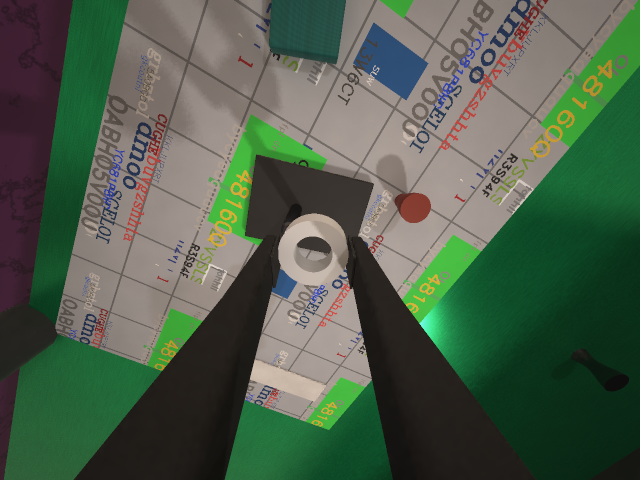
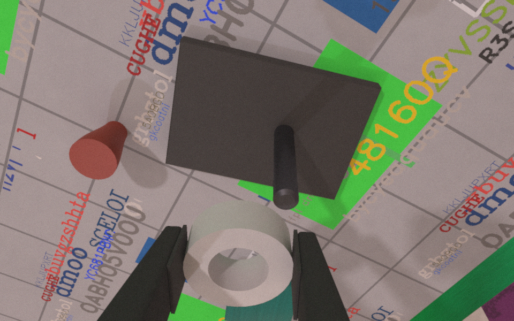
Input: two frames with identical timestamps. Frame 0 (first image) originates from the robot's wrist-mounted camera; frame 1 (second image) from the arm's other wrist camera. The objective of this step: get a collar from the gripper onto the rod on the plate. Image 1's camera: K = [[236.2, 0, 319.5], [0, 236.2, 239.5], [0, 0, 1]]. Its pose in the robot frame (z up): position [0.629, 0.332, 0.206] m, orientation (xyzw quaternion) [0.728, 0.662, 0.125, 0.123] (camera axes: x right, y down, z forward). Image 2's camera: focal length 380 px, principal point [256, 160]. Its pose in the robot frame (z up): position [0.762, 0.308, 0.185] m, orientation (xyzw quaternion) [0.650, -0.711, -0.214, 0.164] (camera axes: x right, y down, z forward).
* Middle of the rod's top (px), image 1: [288, 230]
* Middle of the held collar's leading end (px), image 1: [314, 244]
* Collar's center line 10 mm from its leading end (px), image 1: [313, 251]
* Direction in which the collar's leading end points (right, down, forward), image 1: [0.04, -0.35, 0.94]
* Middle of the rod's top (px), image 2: [286, 202]
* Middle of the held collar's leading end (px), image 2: [239, 239]
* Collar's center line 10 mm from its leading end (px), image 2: [238, 261]
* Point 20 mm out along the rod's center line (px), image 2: [287, 238]
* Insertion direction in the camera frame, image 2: [0.05, -0.52, 0.85]
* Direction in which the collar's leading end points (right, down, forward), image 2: [-0.01, -0.52, 0.86]
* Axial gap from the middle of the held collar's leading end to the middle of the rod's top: 22.0 mm
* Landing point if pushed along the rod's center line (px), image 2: [244, 199]
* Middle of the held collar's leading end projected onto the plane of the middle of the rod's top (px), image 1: [314, 231]
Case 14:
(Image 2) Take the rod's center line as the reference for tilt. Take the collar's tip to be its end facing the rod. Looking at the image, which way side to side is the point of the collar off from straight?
Left
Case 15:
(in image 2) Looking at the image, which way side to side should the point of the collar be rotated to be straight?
Right
